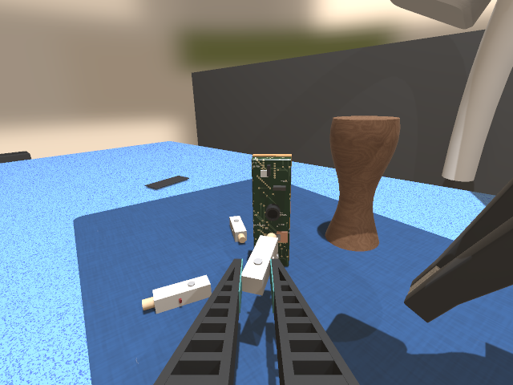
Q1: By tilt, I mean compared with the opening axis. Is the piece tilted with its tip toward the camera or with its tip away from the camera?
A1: It's tilted 7° with its tip toward the camera.
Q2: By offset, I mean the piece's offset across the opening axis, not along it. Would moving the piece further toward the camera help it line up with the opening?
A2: Yes
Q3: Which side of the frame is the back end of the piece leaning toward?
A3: Left
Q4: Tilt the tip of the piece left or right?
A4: Left
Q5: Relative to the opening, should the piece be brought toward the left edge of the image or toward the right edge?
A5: It should be brought toward the left edge.
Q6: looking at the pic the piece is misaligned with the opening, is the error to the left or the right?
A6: to the right
